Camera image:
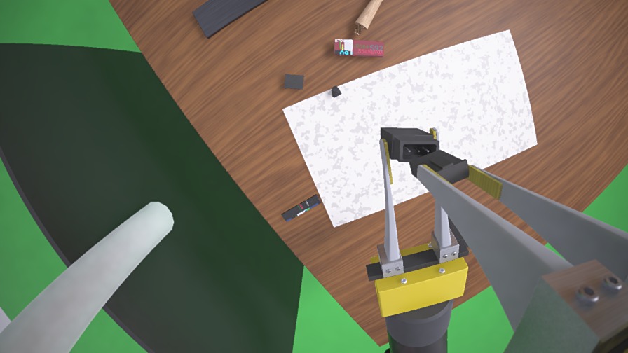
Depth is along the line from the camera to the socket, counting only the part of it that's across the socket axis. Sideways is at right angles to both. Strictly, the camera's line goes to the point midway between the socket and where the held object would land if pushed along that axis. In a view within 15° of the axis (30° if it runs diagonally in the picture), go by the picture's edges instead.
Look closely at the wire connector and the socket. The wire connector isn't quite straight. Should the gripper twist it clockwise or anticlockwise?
clockwise
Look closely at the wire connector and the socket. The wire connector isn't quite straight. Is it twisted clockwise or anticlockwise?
anticlockwise
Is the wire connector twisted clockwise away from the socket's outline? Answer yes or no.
No
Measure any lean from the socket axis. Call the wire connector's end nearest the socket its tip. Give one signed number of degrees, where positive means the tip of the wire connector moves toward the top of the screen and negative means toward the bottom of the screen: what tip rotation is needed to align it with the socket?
2
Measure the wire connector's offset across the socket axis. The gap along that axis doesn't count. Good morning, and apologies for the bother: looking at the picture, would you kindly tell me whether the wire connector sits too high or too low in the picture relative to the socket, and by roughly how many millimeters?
Too low, by 3 mm
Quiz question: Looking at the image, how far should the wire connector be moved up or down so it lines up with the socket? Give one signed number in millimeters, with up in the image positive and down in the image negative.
+3 mm
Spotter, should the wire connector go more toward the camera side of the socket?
Yes
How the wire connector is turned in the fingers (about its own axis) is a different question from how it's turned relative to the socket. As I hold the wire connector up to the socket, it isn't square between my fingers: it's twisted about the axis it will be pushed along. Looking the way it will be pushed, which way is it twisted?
Counterclockwise
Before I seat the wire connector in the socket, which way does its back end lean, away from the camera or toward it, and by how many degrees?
Away from the camera, by 2 degrees.
